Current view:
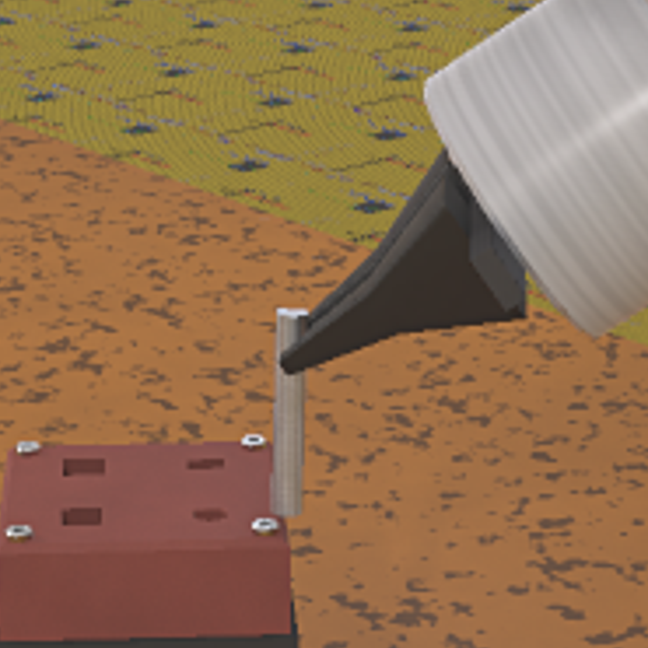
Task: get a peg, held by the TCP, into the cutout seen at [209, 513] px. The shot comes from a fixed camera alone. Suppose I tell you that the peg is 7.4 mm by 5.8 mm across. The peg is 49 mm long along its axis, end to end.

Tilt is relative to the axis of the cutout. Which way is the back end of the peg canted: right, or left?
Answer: It's canted right.

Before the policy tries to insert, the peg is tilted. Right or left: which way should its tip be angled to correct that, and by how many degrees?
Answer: Right, 2 degrees

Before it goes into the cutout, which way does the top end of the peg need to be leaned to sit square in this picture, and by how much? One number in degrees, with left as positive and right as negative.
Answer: 2°

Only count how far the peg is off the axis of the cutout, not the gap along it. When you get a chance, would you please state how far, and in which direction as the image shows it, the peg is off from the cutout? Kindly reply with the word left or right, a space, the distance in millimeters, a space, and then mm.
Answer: right 18.2 mm

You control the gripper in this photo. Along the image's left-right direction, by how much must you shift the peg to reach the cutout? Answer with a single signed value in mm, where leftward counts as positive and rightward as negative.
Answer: +18.2 mm

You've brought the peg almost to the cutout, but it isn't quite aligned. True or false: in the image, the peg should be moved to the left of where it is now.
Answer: True
